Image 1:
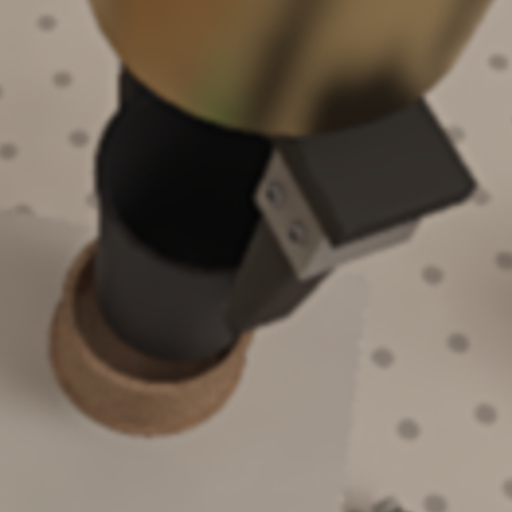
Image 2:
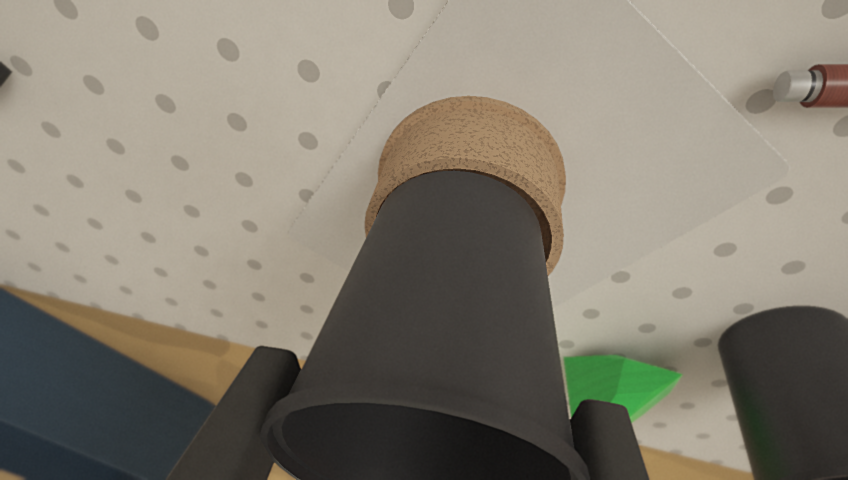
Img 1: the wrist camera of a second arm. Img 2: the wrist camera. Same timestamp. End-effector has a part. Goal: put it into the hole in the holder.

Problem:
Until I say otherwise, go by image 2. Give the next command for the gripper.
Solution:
Shift the part 3.9 mm away from the camera. Then slide it straight in.
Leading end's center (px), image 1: x=173, y=290
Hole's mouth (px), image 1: x=159, y=304
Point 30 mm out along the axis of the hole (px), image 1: x=177, y=244
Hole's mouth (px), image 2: x=460, y=242
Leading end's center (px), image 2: x=456, y=239
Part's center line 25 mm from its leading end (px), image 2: x=443, y=324
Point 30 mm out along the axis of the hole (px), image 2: x=445, y=344
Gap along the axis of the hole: 3.0 mm
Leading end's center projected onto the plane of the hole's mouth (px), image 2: x=458, y=230
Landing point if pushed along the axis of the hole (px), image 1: x=171, y=296

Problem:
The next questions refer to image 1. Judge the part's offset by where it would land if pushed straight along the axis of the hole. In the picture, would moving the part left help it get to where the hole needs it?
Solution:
Yes

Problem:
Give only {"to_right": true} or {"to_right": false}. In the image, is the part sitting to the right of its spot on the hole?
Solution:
{"to_right": true}
